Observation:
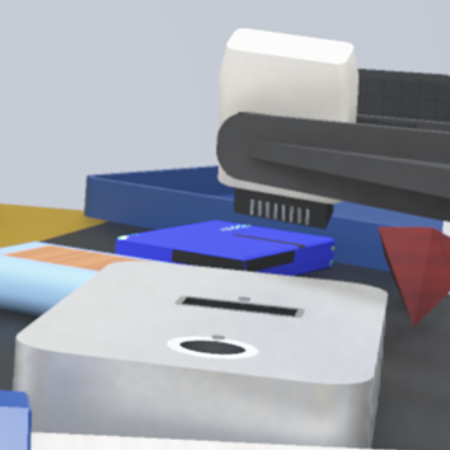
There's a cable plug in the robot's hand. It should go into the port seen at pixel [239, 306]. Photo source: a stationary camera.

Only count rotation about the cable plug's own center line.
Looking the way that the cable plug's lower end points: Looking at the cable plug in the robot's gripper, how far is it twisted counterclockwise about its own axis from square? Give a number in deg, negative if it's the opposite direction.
+27.7
